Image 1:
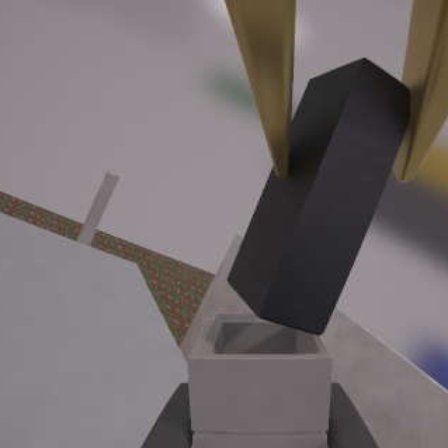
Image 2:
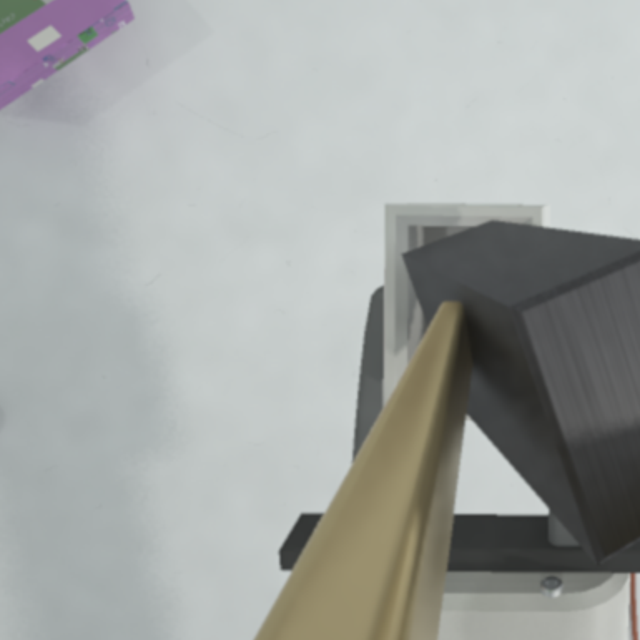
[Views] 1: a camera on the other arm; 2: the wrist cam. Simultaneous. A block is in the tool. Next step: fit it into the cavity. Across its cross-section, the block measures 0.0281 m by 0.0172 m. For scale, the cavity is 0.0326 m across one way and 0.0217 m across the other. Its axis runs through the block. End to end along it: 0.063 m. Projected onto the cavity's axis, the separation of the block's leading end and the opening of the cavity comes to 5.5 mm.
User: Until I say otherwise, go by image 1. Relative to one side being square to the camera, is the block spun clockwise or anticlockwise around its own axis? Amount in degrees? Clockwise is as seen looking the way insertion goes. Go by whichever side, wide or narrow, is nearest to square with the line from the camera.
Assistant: 26° anticlockwise
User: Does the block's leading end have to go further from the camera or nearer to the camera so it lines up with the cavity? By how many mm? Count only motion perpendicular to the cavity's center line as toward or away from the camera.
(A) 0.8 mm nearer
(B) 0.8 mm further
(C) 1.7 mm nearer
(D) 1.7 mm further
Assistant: C
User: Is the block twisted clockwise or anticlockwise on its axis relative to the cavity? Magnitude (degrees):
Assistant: 20° anticlockwise
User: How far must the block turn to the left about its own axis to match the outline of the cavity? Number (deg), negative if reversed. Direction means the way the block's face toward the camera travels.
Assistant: +20
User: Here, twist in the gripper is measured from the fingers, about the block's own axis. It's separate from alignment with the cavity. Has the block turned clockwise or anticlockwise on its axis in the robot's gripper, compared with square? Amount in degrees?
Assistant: 20° anticlockwise
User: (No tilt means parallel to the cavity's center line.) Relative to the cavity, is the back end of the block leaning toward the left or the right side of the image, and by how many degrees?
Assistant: Toward the right side, 22 degrees
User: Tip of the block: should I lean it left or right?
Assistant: Right.
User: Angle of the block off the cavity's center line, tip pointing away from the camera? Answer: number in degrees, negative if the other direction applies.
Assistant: 0
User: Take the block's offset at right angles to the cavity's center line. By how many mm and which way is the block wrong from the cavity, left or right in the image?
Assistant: 2.4 mm right
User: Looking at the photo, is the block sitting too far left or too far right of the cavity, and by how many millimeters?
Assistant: Too far right, 2.4 mm
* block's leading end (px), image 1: [269, 307]
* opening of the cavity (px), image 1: [259, 330]
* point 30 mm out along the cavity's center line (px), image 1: [259, 210]
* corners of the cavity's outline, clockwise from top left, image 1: [222, 315], [296, 315], [310, 350], [209, 350]
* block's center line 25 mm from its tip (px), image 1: [307, 215]
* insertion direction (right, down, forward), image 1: [0.00, 0.99, 0.12]
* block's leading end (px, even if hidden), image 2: [472, 309]
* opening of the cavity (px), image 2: [463, 313]
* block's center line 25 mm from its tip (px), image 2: [515, 334]
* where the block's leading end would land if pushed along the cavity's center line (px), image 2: [476, 304]
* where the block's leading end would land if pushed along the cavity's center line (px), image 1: [269, 328]
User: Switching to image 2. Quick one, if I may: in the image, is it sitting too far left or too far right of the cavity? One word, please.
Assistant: right
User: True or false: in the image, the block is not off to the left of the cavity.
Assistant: True
